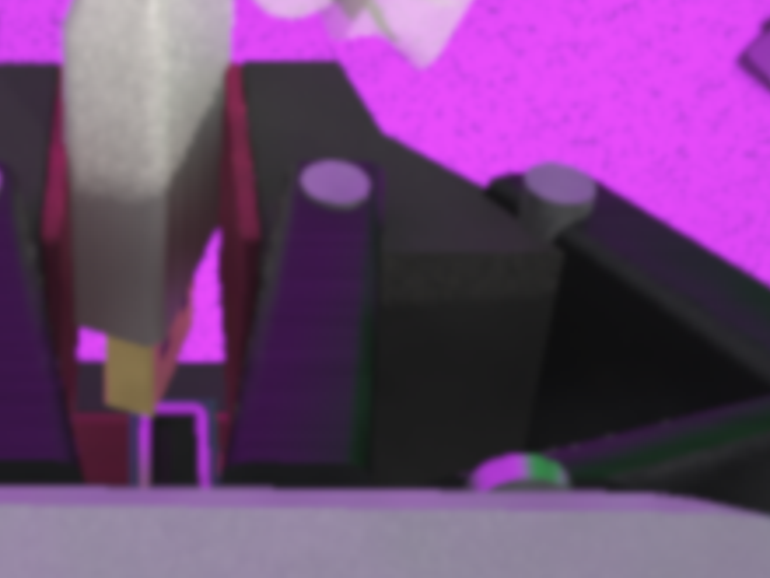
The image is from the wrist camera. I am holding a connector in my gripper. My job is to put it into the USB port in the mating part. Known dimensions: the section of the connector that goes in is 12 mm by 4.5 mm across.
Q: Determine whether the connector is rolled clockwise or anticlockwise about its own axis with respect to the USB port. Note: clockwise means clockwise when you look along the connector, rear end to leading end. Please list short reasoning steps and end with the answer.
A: Across its leading end, its midline runs from [128, 356] to [174, 369]
Matched to the USB port, that would run from [127, 362] to [175, 363]
So it's rolled about 20° clockwise
Answer: clockwise
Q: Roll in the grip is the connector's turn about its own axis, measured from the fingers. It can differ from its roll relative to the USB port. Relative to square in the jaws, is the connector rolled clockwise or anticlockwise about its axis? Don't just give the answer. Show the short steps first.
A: Across its leading end, its midline runs from [128, 356] to [174, 369]
Square in the fingers, that would run from [127, 362] to [175, 363]
So it's rolled about 20° clockwise
Answer: clockwise
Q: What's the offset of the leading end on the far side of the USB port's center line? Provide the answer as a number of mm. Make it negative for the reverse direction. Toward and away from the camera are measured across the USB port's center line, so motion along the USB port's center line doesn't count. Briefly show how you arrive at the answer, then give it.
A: Leading end at [151, 362], USB port at [174, 465]
Gap along the axis ≈ 9.8 mm
Pushed straight in, it lands at [151, 433]
Its miss has a component of 31.3 px further from the camera
Scale that way ≈ 8.91 px/mm
Offset = 31.3 / 8.91 = 3.5 mm
Answer: 3.5
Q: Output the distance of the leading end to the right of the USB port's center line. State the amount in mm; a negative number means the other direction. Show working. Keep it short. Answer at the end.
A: Leading end at [151, 362], USB port at [174, 465]
Gap along the axis ≈ 9.8 mm
Pushed straight in, it lands at [151, 433]
Its miss has a component of 22.8 px to the left
Scale that way ≈ 10.52 px/mm
Offset = 22.8 / 10.52 = 2.2 mm
Answer: -2.2
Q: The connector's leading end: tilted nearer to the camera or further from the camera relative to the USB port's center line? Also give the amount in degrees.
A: nearer, 1°
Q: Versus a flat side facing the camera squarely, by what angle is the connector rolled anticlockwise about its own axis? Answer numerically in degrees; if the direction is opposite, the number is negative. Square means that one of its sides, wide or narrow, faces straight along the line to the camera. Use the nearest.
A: -20
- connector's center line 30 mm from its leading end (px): [152, 99]
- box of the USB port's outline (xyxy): [148, 411, 202, 524]
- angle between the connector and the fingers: 88°
